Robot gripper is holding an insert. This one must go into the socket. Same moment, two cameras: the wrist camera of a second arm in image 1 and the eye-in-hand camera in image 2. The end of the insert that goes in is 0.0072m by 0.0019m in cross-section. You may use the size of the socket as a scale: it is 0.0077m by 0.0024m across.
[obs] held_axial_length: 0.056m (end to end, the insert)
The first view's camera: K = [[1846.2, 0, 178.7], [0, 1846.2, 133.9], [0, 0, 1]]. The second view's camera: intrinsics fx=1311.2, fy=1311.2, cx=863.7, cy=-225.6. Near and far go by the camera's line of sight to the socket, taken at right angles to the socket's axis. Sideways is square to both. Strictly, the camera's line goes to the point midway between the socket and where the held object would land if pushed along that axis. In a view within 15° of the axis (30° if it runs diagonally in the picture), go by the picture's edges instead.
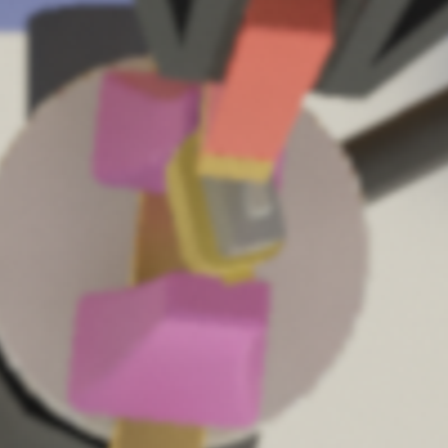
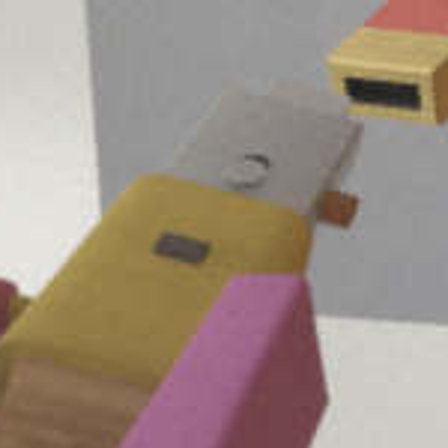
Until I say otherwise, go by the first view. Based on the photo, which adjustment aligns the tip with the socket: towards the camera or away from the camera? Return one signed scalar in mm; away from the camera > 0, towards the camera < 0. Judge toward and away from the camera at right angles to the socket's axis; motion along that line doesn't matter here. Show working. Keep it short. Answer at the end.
The first view: tip at (254, 176), socket at (235, 120)
The second view: tip at (314, 94), socket at (382, 93)
Let g be the gap along the axis, d the offset away from the first view's camera, and s the offset to the right in the first view
s ≈ 3.8 mm
In the first view it looks 4.6 mm out along the axis: 0.34 g - 0.94 d + 0.03 s = 4.6
In the second view it looks 4.2 mm out along the axis: 0.7 g - 0.62 d - 0.36 s = 4.2
Solving: g = 5.5 mm, d = -2.8 mm
=> 2.8

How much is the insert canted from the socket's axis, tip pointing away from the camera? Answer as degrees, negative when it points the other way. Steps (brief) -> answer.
Tip at (254, 176)
50 mm back along its center line: (206, 217)
If it were straight, that would be at (203, 292)
The difference has a component of 68.4 px away from the camera
At about 7.69 px/mm, that's 68.4 / 7.69 = 8.9 mm
Its tail end leans asin(8.9 / 50) = 10° that way, so its tip points towards the camera
=> -10

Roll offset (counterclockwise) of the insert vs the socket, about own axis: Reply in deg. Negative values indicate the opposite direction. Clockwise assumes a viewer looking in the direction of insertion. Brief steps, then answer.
Across its tip, its midline runs from (246, 141) to (263, 211)
Matched to the socket, that would run from (258, 140) to (251, 212)
So it's rolled about 19° clockwise
=> -19

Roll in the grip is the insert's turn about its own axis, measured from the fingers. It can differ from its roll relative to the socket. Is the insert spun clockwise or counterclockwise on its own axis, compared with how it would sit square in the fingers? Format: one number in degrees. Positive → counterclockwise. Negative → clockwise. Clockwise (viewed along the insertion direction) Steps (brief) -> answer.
Across its tip, its midline runs from (246, 141) to (263, 211)
Square in the fingers, that would run from (258, 140) to (251, 212)
So it's rolled about 19° clockwise
=> -19

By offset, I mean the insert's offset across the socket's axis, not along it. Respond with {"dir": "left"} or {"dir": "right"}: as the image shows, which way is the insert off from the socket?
{"dir": "right"}
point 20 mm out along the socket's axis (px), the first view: (213, 179)
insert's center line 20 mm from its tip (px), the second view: (222, 228)
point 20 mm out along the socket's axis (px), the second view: (263, 216)
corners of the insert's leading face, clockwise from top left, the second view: (280, 76), (353, 97), (349, 112), (276, 92)
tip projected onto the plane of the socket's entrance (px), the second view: (345, 65)
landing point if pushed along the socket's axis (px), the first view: (262, 159)
